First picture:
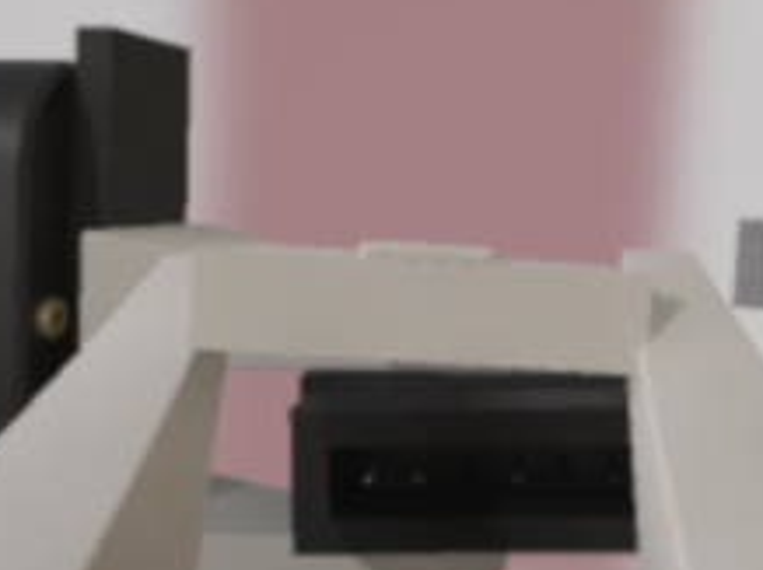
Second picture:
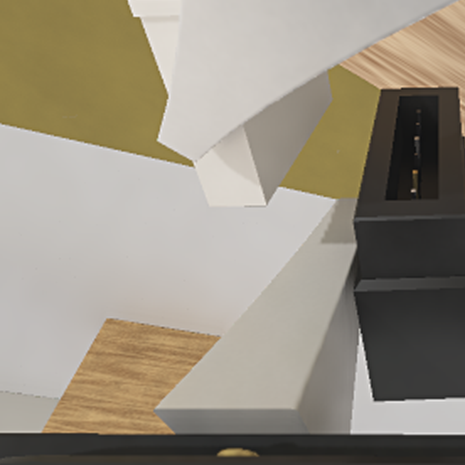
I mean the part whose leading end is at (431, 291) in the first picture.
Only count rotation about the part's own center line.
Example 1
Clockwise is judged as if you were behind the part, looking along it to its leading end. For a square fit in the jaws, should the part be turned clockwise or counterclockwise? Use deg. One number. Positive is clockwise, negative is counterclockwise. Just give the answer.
-4
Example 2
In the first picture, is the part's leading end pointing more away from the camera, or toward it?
Away
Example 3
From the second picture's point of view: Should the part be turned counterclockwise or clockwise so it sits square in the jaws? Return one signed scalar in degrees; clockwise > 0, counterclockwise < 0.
-4
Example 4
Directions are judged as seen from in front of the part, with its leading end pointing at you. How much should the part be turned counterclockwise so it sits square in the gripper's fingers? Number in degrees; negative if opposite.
-4
